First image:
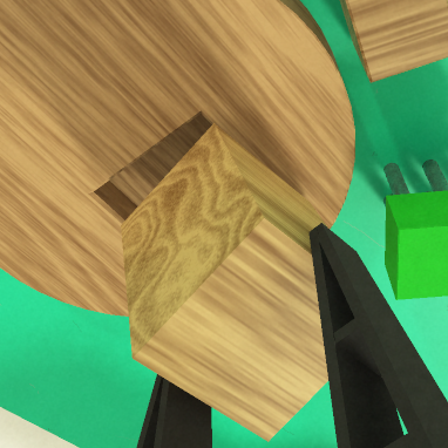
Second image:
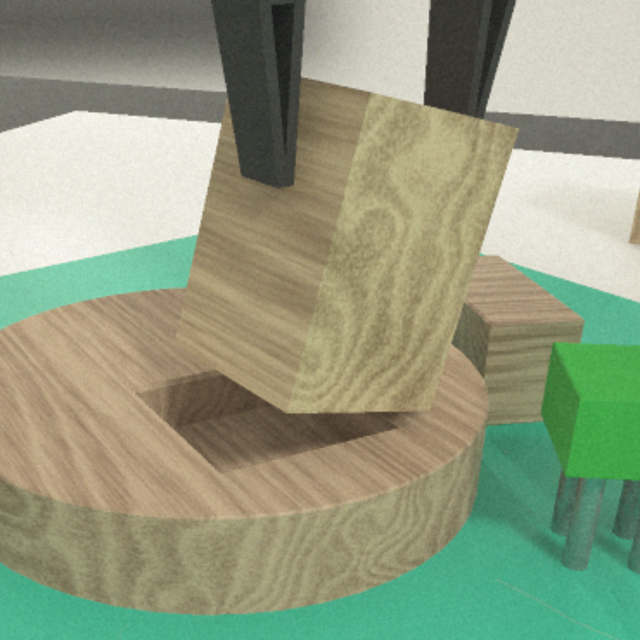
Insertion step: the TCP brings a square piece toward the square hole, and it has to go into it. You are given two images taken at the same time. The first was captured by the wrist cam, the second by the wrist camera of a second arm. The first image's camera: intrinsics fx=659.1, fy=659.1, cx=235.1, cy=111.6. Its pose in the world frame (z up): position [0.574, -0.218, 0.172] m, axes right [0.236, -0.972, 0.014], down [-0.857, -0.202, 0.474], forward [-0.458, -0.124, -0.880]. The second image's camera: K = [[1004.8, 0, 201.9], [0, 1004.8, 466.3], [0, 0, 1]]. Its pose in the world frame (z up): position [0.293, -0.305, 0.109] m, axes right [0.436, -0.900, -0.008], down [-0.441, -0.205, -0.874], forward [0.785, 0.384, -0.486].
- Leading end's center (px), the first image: (217, 213)
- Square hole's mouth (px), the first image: (192, 201)
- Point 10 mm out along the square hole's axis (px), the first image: (191, 223)
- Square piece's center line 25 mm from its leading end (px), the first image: (236, 260)
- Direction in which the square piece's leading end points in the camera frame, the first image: [-0.20, -0.31, 0.93]
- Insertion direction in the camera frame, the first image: [-0.01, -0.47, 0.88]
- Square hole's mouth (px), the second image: (263, 406)
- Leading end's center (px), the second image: (300, 377)
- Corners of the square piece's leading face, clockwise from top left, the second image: (174, 344), (311, 348), (429, 410), (286, 413)
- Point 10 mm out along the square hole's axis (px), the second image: (264, 360)
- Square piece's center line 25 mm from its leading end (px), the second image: (333, 253)
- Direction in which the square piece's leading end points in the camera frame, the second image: [-0.21, 0.91, 0.36]
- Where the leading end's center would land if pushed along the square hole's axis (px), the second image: (299, 407)
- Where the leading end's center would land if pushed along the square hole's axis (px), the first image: (218, 199)
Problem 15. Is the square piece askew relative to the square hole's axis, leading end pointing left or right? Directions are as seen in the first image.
Left
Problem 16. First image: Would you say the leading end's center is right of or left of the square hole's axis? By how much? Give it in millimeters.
7.1 mm right
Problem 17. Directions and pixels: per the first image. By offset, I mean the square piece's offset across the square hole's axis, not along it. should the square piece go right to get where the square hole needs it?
no
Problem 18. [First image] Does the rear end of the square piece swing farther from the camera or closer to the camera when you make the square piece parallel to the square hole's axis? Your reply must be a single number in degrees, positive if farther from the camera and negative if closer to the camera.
11
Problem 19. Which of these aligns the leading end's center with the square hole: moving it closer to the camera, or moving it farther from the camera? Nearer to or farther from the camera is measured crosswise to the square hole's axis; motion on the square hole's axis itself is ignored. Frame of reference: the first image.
Farther
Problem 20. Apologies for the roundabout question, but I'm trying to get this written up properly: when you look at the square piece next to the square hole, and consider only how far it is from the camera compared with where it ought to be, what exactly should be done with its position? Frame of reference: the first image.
Move it farther from the camera
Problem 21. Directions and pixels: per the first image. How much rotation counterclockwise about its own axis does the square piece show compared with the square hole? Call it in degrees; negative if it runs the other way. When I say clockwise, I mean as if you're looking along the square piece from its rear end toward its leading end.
7
